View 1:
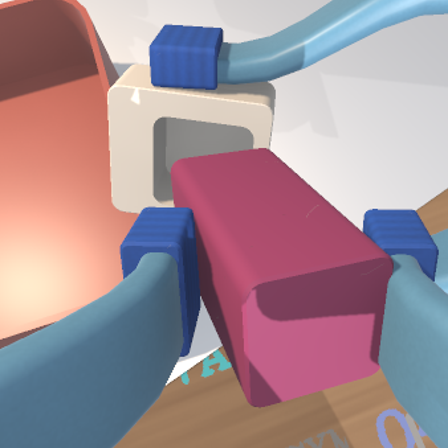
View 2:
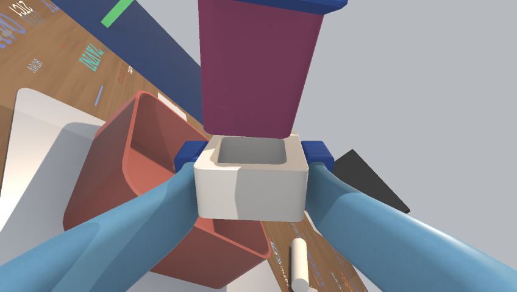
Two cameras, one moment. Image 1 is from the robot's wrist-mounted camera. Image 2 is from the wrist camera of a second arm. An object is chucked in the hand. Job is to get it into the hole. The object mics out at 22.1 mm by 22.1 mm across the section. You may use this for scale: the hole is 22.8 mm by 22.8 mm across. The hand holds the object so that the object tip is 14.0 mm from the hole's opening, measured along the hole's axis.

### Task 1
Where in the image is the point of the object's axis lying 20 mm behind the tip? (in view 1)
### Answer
[255, 243]
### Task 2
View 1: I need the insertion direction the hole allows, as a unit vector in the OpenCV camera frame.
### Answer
[0.02, -0.54, 0.84]
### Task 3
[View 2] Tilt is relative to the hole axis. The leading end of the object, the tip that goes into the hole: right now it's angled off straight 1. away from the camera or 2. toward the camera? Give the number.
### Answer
1
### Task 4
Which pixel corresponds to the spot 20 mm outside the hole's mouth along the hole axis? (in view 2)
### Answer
[250, 85]
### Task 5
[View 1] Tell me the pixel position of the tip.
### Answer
[225, 201]
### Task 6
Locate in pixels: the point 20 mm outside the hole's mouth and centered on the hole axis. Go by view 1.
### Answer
[187, 210]
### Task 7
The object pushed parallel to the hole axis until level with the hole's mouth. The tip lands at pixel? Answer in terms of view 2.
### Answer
[247, 157]
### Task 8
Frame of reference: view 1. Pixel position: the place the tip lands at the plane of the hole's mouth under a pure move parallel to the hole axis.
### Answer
[232, 172]
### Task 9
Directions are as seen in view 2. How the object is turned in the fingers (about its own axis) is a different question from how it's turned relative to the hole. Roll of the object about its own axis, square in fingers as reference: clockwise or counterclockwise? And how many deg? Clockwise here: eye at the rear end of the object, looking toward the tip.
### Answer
Counterclockwise, 1°
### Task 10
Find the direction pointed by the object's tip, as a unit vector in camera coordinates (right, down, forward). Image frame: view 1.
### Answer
[-0.36, -0.43, 0.83]
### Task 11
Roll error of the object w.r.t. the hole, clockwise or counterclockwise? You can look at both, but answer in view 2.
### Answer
Counterclockwise
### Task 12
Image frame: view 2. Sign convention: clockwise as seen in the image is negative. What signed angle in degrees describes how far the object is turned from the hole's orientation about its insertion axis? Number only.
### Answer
7
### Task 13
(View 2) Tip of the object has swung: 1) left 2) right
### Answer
1
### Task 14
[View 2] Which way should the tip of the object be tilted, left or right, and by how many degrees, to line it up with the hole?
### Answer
Right, 6 degrees
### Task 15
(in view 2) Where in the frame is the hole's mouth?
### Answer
[250, 148]
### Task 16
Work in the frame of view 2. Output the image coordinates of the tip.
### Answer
[247, 111]
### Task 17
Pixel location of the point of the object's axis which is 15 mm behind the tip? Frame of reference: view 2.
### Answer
[252, 59]
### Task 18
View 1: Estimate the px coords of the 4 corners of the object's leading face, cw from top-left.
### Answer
[171, 161], [271, 147], [273, 236], [181, 253]
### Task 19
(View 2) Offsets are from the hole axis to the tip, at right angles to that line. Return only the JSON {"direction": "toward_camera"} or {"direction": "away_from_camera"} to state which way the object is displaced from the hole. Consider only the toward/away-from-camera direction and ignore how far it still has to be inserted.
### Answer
{"direction": "toward_camera"}
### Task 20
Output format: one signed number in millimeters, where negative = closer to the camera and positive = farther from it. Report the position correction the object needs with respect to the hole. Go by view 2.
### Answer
7.1
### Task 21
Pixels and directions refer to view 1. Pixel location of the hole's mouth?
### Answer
[201, 167]
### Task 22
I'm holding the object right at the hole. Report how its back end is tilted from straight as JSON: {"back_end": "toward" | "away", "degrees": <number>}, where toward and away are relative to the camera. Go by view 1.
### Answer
{"back_end": "toward", "degrees": 12}
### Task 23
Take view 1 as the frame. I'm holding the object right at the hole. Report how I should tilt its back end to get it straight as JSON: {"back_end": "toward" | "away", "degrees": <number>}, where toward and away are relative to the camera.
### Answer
{"back_end": "away", "degrees": 12}
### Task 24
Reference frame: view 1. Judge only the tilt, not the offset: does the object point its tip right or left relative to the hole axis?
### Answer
Left
